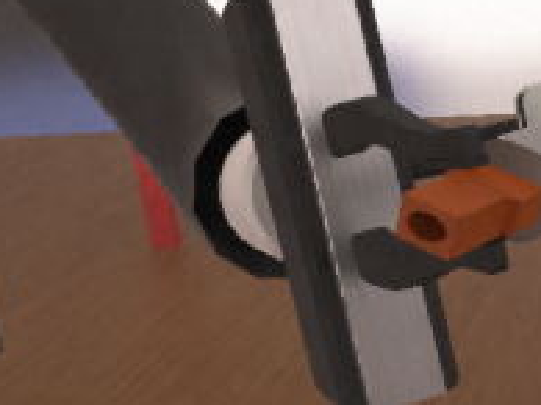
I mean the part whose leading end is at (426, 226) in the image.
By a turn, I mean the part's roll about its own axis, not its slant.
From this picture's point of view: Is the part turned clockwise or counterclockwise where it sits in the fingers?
Clockwise
